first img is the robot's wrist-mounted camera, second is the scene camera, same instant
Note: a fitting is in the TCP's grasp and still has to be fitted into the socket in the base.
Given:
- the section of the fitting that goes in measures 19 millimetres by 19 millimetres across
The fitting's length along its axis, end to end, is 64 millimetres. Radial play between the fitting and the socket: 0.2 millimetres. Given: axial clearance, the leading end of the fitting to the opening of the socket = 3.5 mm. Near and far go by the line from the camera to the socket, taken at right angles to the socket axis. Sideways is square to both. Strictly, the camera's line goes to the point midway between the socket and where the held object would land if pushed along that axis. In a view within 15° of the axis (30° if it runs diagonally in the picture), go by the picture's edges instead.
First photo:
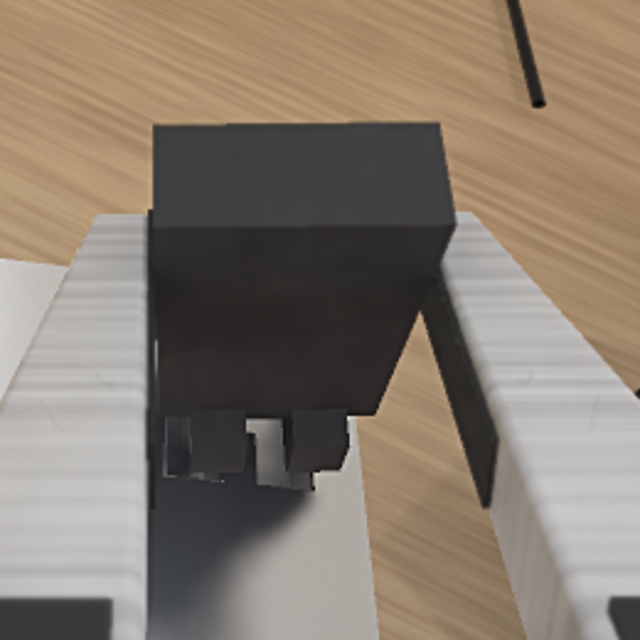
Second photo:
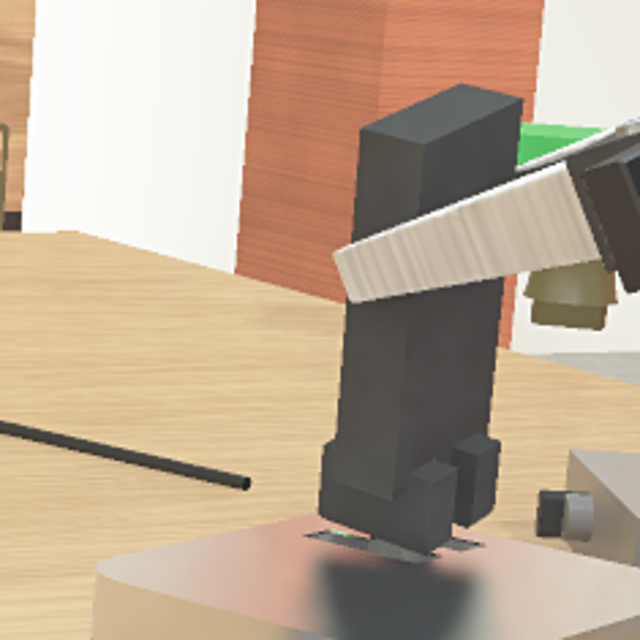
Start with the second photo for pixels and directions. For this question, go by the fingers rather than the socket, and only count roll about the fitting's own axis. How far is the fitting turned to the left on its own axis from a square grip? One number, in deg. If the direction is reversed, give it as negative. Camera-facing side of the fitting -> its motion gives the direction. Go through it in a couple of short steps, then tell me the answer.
Across its lower end, its midline runs from [354, 498] to [457, 535]
Square in the fingers, that would run from [354, 498] to [457, 535]
So it's rolled about 0°
Final answer: 0

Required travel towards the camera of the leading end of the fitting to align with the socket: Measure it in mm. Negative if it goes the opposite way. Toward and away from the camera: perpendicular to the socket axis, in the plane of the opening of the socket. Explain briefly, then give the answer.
The second photo: lower end at [405, 516], socket at [395, 540]
The first photo: lower end at [260, 398], socket at [237, 407]
Let g be the gap along the axis, d the offset away from the second photo's camera, and s the offset to the right in the second photo
s ≈ 1.2 mm
In the second photo it looks 3.8 mm out along the axis: 0.98 g + 0.22 d = 3.8
In the first photo it looks 2.7 mm out along the axis: 0.48 g + 0.77 d - 0.41 s = 2.7
Solving: g = 3.4 mm, d = 2.0 mm
Final answer: +2.0

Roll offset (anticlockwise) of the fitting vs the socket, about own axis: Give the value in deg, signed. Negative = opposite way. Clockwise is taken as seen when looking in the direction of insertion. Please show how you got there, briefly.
Across its lower end, its midline runs from [354, 498] to [457, 535]
Matched to the socket, that would run from [355, 497] to [456, 535]
So it's rolled about 2° anticlockwise
Final answer: +2

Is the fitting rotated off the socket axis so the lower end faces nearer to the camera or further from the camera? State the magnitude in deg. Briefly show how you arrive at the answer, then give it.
If it were straight, the fitting would be seen about 78° from end-on
It's seen about 63° from end-on
Its top leans 78 - 63 = 15° nearer to the camera, so its lower end points further from the camera
Final answer: further, 15°
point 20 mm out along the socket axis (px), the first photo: [278, 337]
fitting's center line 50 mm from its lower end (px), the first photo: [288, 239]
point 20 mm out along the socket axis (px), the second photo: [407, 410]
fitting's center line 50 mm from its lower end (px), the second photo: [434, 207]
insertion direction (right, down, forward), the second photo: [-0.06, 0.98, 0.17]
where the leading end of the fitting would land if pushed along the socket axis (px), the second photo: [403, 538]
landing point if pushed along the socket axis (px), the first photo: [253, 409]
